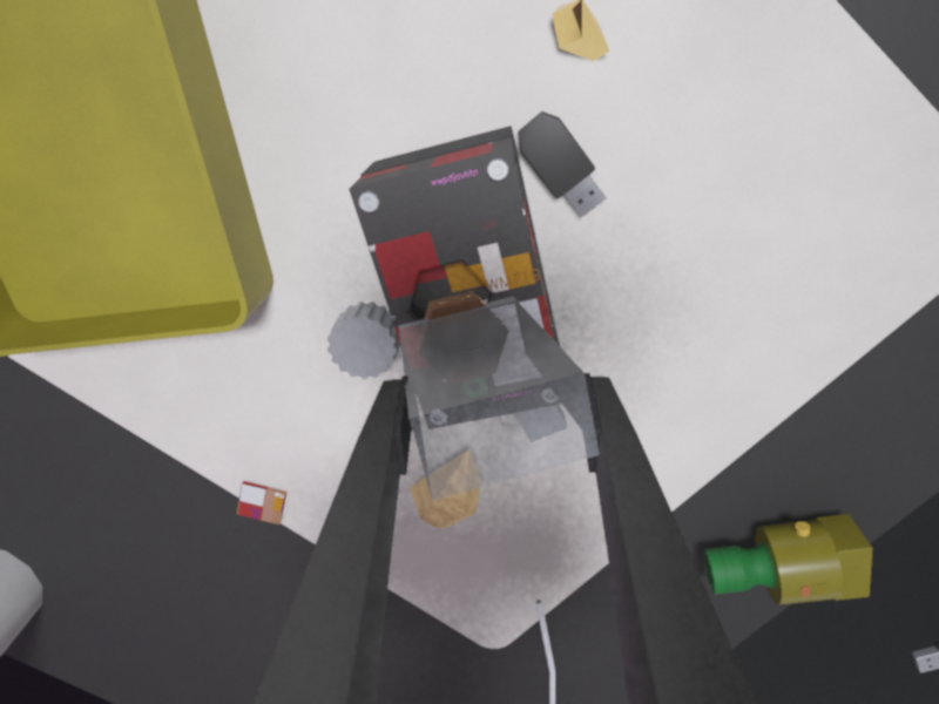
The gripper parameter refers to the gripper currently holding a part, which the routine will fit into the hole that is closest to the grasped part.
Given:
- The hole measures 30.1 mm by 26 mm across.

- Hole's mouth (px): (449, 302)
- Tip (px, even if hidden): (459, 331)

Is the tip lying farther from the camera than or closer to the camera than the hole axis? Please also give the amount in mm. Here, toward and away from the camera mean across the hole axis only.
Closer, 2.1 mm

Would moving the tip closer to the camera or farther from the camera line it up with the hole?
Farther
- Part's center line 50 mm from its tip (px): (483, 384)

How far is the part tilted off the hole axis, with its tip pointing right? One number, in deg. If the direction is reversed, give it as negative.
-9

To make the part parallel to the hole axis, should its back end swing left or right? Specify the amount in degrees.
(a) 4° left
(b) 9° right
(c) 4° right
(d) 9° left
d

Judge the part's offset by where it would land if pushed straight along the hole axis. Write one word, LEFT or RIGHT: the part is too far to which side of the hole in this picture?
RIGHT

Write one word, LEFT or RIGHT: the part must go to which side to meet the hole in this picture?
LEFT
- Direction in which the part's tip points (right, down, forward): [-0.14, -0.29, 0.95]

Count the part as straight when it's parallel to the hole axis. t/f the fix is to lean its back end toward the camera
false

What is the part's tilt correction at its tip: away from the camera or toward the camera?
The tip needs 11° toward the camera.
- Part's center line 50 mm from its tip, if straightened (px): (445, 414)

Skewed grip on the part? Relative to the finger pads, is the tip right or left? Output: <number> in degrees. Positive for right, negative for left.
-9
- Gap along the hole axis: 27.3 mm
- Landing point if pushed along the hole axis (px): (464, 299)
